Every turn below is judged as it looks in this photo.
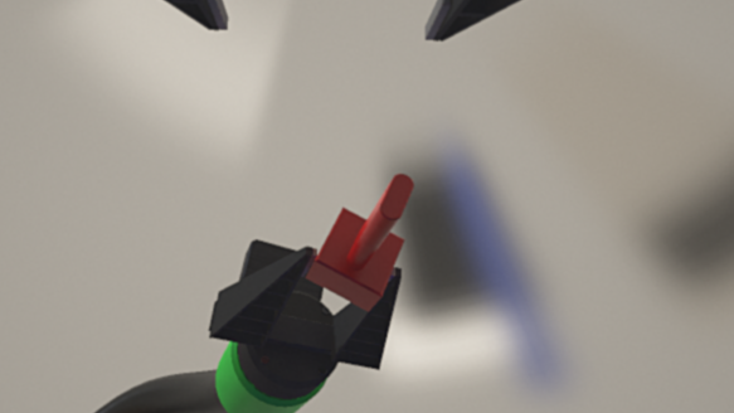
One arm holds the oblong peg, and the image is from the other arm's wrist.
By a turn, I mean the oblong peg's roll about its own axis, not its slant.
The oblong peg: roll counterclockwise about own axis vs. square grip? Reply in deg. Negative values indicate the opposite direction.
-19.7
